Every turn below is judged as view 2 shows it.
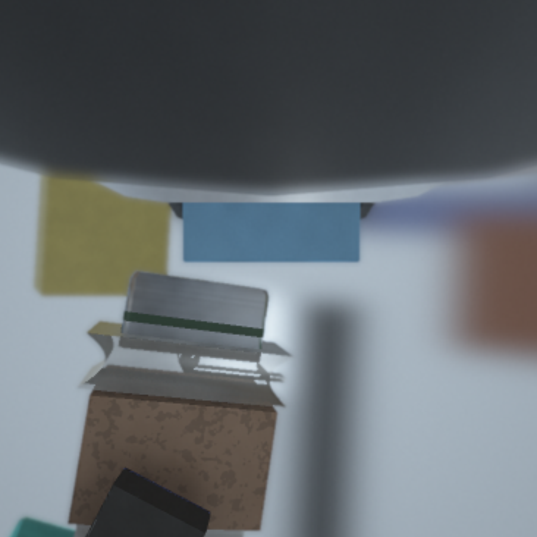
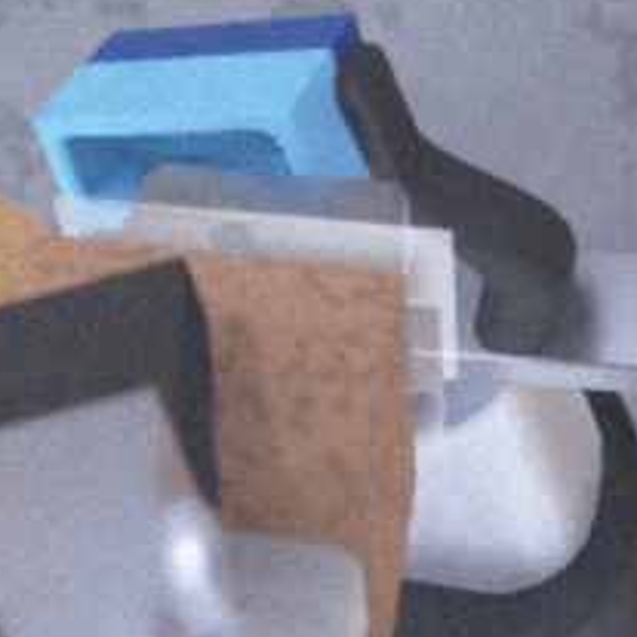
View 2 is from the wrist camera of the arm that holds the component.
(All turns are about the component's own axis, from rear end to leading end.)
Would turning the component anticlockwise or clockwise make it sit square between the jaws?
Anticlockwise

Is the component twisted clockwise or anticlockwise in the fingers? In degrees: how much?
Clockwise, 12°
